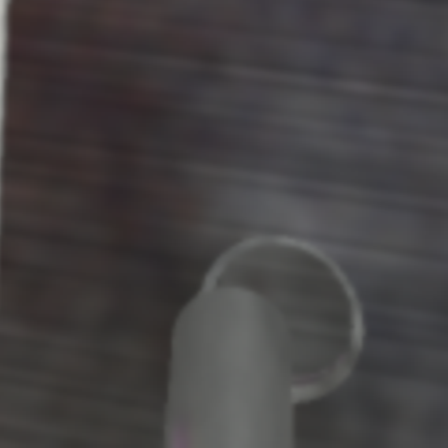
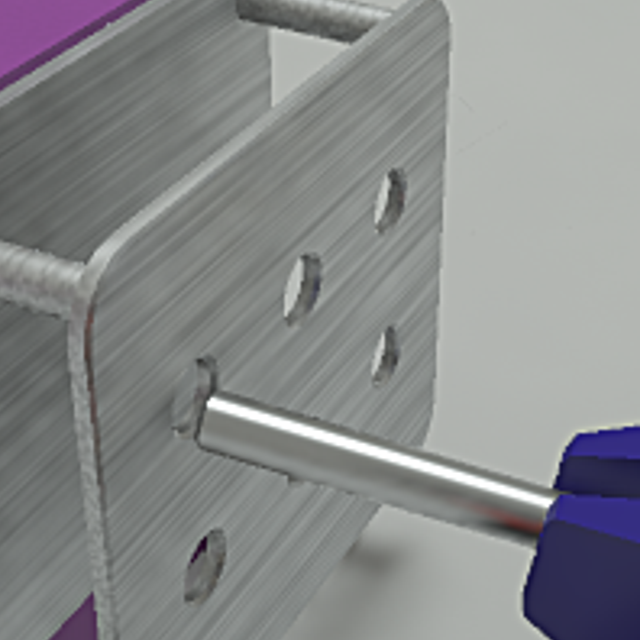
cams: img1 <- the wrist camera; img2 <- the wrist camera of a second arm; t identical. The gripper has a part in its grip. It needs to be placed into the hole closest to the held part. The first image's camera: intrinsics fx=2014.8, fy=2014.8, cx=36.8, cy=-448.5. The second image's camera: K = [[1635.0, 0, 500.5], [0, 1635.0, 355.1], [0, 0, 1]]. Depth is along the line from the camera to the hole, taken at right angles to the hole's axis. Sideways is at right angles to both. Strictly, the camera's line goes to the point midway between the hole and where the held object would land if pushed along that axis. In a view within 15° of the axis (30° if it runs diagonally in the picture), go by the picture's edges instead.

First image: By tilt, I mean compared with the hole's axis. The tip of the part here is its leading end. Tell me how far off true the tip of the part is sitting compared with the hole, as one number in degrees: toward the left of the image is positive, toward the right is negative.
14°

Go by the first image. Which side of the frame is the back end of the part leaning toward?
Right

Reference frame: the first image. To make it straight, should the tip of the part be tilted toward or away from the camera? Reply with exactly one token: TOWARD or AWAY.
AWAY

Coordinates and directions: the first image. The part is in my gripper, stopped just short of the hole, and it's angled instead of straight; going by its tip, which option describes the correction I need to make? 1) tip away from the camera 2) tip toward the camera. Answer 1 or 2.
1

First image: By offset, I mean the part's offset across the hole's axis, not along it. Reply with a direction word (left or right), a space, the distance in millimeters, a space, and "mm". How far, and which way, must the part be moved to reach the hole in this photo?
right 1.7 mm

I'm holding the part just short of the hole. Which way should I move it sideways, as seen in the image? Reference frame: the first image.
Right.

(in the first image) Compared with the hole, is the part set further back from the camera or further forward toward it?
Further back

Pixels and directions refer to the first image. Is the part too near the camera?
No

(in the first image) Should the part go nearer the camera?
Yes
